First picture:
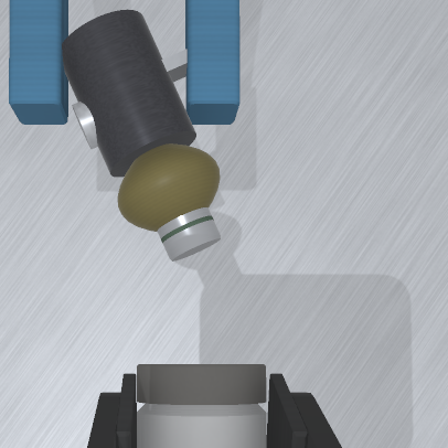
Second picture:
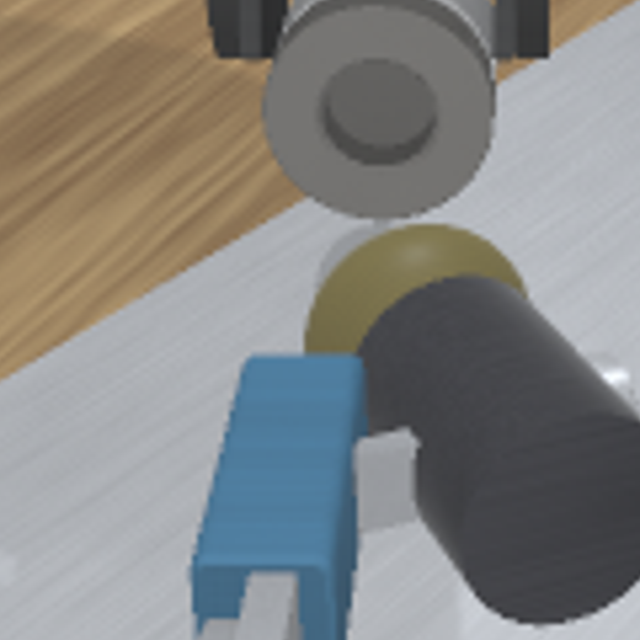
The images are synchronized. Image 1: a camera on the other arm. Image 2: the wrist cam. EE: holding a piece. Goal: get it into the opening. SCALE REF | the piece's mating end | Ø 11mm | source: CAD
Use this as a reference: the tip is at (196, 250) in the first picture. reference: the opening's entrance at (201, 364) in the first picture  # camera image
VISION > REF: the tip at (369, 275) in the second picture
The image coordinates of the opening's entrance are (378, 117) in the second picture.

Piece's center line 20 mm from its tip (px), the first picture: (154, 157)
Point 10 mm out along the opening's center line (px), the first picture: (200, 310)
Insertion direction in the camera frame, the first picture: [0.00, 1.00, -0.04]
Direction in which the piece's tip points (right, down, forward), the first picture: [0.41, 0.91, -0.02]
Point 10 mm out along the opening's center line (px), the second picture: (370, 157)
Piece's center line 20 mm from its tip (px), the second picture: (447, 370)
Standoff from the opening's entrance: 22 mm
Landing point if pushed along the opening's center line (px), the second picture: (385, 177)
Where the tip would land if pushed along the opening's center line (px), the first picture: (196, 364)
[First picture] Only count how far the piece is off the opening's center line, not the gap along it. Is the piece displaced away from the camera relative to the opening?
Yes
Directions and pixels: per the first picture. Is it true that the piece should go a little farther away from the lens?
No
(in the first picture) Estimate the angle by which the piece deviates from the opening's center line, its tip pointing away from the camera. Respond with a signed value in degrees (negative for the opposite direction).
2
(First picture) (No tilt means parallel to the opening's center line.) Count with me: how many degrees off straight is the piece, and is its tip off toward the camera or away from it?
2 degrees, away from the camera.
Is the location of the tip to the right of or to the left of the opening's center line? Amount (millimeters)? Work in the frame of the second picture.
2 mm right
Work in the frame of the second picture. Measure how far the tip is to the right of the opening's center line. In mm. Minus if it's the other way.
2
